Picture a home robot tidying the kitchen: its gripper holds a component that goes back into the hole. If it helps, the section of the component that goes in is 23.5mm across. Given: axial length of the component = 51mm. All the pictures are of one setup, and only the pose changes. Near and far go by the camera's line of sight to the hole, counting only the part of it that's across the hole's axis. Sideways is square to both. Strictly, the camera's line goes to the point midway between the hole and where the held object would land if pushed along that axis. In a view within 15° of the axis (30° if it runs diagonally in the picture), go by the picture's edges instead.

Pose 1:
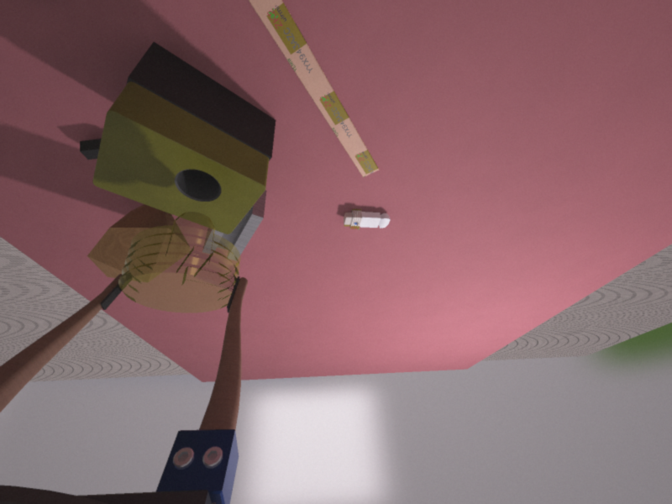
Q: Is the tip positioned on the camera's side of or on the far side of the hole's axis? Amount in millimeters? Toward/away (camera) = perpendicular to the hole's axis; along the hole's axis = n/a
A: far side, 10 mm
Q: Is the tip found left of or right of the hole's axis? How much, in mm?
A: right, 4 mm
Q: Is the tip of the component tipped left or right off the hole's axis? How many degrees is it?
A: left, 3 deg

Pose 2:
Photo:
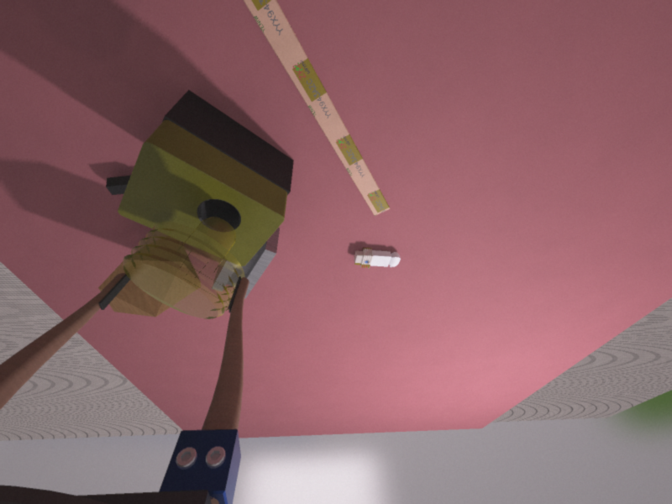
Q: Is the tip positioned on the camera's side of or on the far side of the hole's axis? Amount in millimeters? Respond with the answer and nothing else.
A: 0 mm
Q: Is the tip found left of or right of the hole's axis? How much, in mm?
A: right, 4 mm
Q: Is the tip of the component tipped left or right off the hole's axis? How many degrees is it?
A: right, 15 deg
